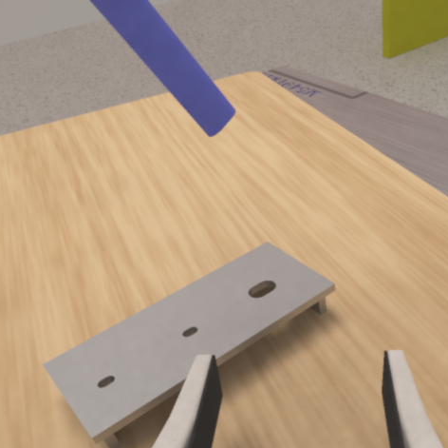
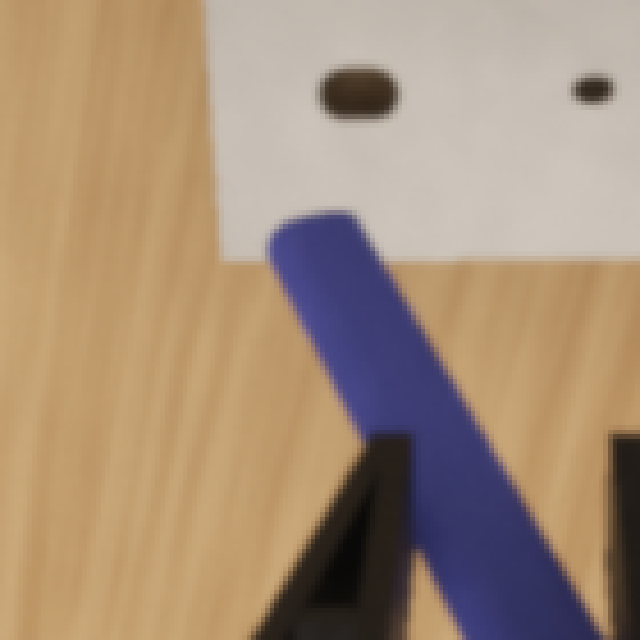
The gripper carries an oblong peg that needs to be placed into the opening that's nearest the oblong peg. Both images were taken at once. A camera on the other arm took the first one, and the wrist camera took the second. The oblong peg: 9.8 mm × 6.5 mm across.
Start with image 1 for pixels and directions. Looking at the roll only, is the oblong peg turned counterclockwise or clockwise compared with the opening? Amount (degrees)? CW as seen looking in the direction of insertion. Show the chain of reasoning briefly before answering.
Across its tip, its midline runs from (210, 137) to (234, 110)
Matched to the opening, that would run from (210, 137) to (234, 110)
So it's rolled about 0°
Answer: 0°

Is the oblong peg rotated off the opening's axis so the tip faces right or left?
Right

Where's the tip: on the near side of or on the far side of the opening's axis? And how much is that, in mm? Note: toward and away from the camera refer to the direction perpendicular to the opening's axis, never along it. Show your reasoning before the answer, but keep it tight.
Image 1: tip at (222, 123), opening at (262, 289)
Image 2: tip at (313, 239), opening at (358, 94)
Let g be the gap along the axis, d the offset away from image 1's camera, and s the offset to the right in image 1
s ≈ -0.5 mm
In image 1 it looks 43.2 mm out along the axis: 0.79 g + 0.61 d = 43.2
In image 2 it looks 14.4 mm out along the axis: 0.28 g + 0.95 d - 0.12 s = 14.4
Solving: g = 55.7 mm, d = -1.3 mm
Answer: 1.3 mm to the near side
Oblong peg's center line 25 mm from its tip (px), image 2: (401, 399)
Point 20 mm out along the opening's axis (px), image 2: (341, 142)
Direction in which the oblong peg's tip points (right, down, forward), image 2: [-0.27, -0.64, 0.72]
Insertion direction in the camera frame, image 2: [0.16, -0.44, 0.88]
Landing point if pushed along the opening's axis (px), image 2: (366, 86)
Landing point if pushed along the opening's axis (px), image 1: (261, 291)
